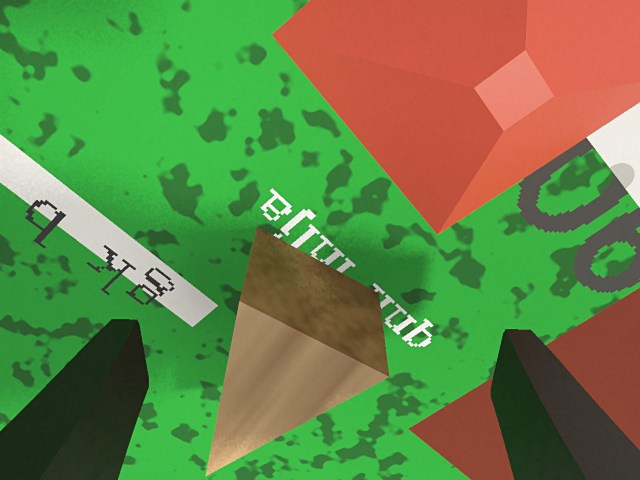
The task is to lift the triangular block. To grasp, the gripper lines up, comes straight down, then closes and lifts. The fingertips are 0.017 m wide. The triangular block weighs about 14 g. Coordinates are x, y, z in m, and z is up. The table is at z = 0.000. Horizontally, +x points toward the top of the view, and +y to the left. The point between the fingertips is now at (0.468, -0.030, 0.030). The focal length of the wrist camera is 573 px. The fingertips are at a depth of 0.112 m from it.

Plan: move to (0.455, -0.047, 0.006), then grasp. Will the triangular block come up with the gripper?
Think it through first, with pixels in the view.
Open fingertips: (247, 326) and (532, 334)
Their height above the table: 0.006 m
Way in: a finger hits the triangular block at (225, 370).
Answer: No
